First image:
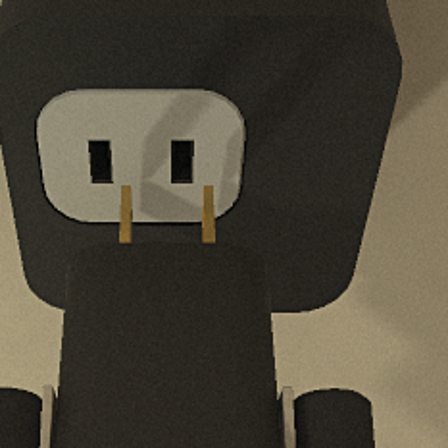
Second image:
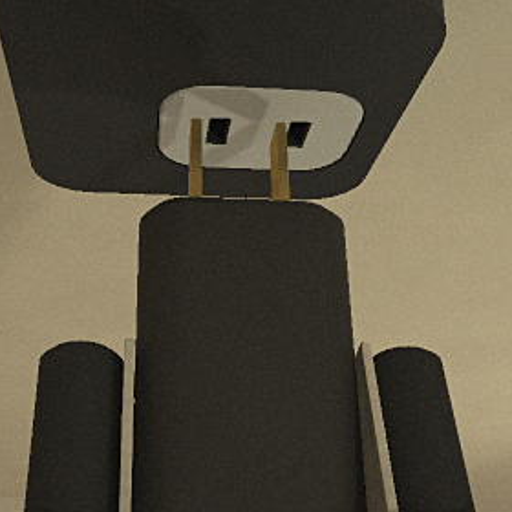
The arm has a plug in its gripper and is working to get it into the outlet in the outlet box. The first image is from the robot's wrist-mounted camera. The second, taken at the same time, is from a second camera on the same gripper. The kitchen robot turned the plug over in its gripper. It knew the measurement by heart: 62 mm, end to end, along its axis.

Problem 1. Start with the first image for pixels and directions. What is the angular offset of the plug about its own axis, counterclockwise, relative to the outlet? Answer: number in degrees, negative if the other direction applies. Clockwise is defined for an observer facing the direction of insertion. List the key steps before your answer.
Across its tip, its midline runs from (122, 198) to (212, 198)
Matched to the outlet, that would run from (122, 198) to (212, 198)
So it's rolled about 0°
Answer: 0

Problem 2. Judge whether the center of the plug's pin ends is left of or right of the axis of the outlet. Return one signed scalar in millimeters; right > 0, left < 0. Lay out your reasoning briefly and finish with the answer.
Tip at (167, 198), outlet at (141, 162)
Gap along the axis ≈ 2.5 mm
Pushed straight in, it lands at (167, 187)
Its miss has a component of 26.1 px right
Scale that way ≈ 6.34 px/mm
Offset = 26.1 / 6.34 = 4.1 mm
Answer: +4.1

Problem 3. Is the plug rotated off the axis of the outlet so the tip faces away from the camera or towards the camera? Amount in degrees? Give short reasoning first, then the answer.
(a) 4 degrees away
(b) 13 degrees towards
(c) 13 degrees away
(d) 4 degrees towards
If it were straight, the plug would be seen about 41° from end-on
It's seen about 45° from end-on
Its rear end leans 45 - 41 = 4° away from the camera, so its tip points towards the camera
Answer: d

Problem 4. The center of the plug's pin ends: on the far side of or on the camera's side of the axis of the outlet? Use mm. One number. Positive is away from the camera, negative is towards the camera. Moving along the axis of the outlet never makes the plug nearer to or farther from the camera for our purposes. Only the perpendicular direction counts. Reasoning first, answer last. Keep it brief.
The first image: tip at (167, 198), outlet at (141, 162)
The second image: tip at (236, 130), outlet at (257, 133)
Let g be the gap along the axis, d the offset away from the first image's camera, and s the offset to the right in the first image
s ≈ 4.1 mm
In the first image it looks 5.3 mm out along the axis: 0.62 g + 0.78 d - 0.02 s = 5.3
In the second image it looks -0.5 mm out along the axis: 0.87 g - 0.49 d - 0.09 s = -0.5
Solving: g = 2.6 mm, d = 4.8 mm
Answer: +4.8
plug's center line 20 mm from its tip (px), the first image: (167, 297)
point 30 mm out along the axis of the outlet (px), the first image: (137, 305)
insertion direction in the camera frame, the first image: [0.01, -0.80, 0.60]
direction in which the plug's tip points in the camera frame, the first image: [0.00, -0.85, 0.53]
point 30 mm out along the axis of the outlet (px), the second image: (262, 312)
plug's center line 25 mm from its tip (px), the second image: (240, 279)
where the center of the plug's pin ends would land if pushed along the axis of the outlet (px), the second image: (236, 116)
